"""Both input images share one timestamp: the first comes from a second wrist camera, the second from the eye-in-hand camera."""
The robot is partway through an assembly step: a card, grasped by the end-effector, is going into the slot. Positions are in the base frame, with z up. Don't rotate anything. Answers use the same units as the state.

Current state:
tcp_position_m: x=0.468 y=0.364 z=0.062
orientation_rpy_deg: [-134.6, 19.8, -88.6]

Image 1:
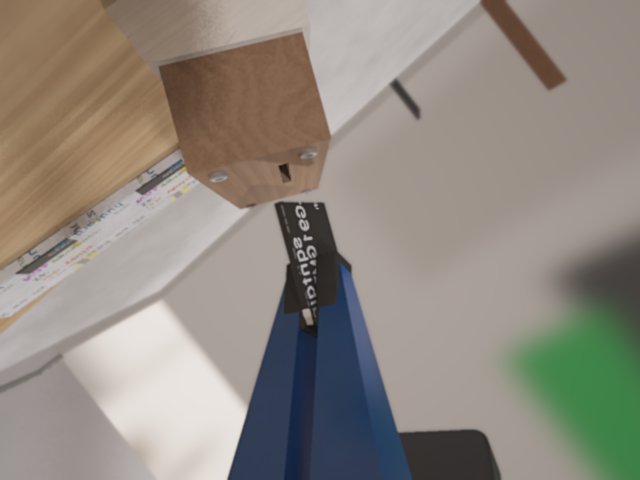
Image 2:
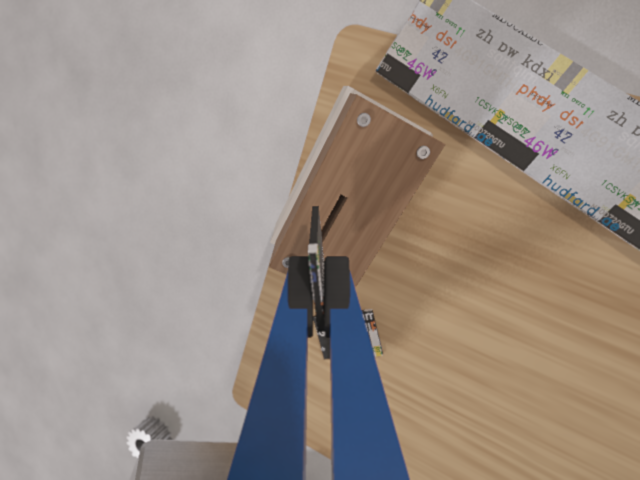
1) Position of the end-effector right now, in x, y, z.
x=0.468 y=0.364 z=0.062

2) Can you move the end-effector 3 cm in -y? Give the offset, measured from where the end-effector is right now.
x=0.000 y=-0.030 z=0.000
